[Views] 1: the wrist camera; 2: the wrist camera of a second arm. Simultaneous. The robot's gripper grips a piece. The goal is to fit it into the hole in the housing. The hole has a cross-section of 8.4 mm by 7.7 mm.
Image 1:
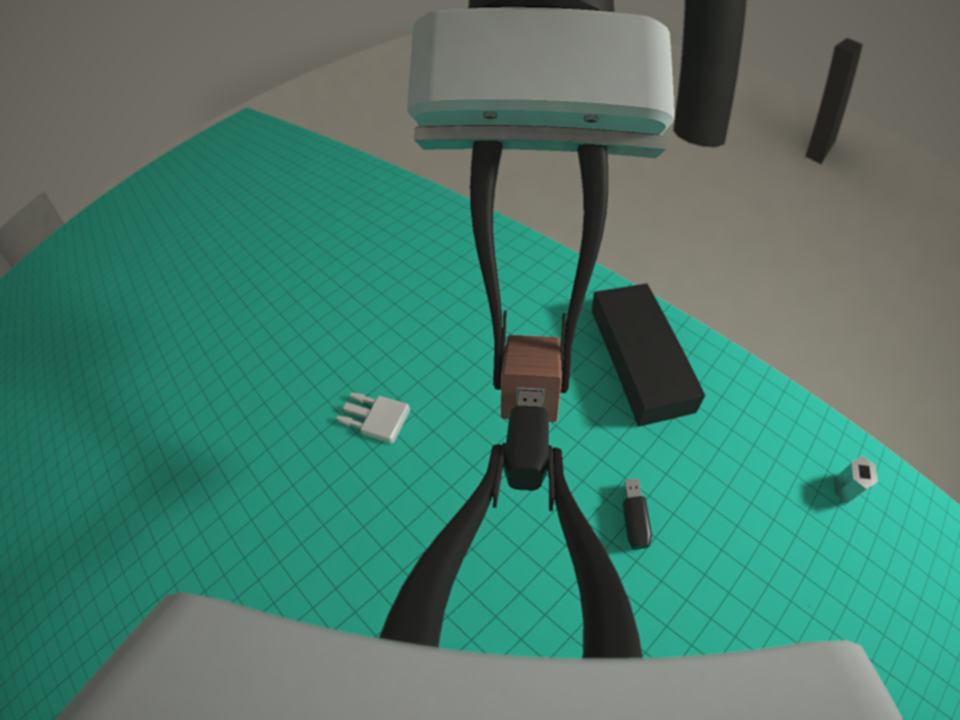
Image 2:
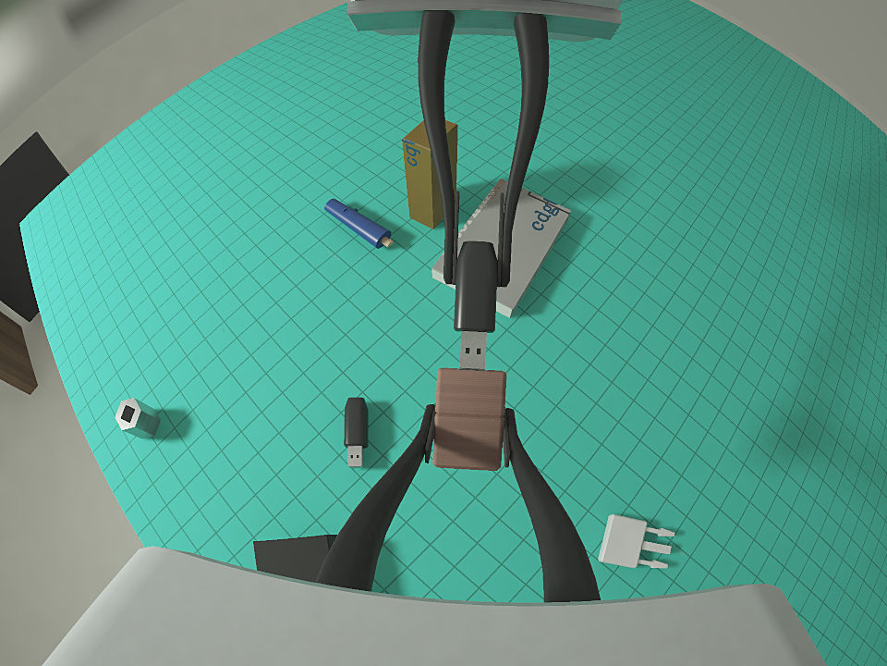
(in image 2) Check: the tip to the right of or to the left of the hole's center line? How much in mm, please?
0.0 mm
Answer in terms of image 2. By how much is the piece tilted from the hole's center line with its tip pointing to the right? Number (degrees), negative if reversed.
0.0
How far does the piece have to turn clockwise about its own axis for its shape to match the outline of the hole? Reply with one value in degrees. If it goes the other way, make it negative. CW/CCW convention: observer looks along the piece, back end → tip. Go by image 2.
0.0
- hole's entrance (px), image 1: (530, 398)
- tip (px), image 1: (530, 399)
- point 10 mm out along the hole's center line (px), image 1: (529, 415)
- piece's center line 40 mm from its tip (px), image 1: (525, 478)
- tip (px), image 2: (472, 368)
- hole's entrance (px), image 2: (472, 369)
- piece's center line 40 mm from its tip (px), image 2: (477, 246)
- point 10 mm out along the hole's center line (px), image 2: (473, 338)
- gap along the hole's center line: 0.3 mm
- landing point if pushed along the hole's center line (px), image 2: (472, 369)
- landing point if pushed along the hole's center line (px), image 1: (530, 398)
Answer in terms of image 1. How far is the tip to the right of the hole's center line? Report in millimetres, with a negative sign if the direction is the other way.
0.0
